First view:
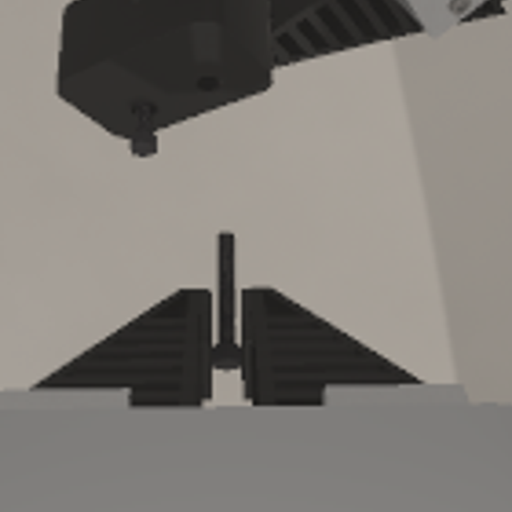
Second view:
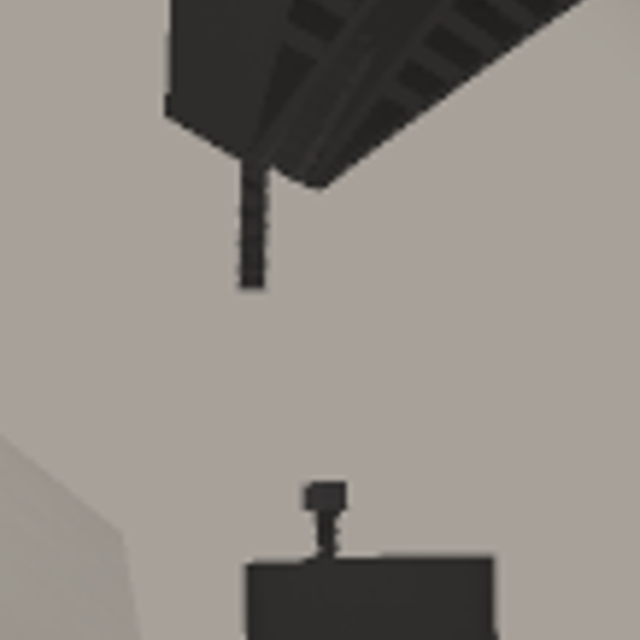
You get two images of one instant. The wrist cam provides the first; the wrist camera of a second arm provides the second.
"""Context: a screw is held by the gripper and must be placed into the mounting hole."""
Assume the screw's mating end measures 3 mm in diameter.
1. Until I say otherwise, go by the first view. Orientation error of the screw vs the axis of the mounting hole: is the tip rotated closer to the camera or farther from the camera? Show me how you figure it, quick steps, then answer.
If it were straight, the screw would be seen about 63° from end-on
It's seen about 60° from end-on
Its back end leans 63 - 60 = 3° closer to the camera, so its tip points farther from the camera
So: Farther
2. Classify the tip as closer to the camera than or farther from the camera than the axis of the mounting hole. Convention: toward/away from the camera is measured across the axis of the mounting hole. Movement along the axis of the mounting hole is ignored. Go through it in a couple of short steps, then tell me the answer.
The first view: tip at (226, 235), mounting hole at (208, 85)
The second view: tip at (251, 289), mounting hole at (323, 563)
Let g be the gap along the axis, d the offset away from the first view's camera, and s the offset to the right in the first view
s ≈ 2.6 mm
In the first view it looks 25.4 mm out along the axis: 0.8 g + 0.59 d - 0.01 s = 25.4
In the second view it looks -6.0 mm across the axis (right is positive): -0.84 d - 0.55 s = -6.0
Solving: g = 27.8 mm, d = 5.4 mm
So: Farther
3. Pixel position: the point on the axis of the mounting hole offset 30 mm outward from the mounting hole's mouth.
(210, 233)
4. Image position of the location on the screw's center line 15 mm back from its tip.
(226, 315)
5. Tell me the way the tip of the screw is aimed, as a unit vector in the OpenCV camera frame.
[0.02, -0.94, 0.33]
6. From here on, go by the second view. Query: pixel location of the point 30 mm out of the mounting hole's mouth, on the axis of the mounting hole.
(311, 261)
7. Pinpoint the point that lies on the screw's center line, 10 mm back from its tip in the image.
(254, 192)
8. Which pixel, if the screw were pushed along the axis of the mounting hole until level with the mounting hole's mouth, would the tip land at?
(262, 566)
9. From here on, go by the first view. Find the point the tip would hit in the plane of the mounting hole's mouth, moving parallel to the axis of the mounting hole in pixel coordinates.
(223, 102)
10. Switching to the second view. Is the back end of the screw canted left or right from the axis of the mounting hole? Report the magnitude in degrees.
3 degrees right
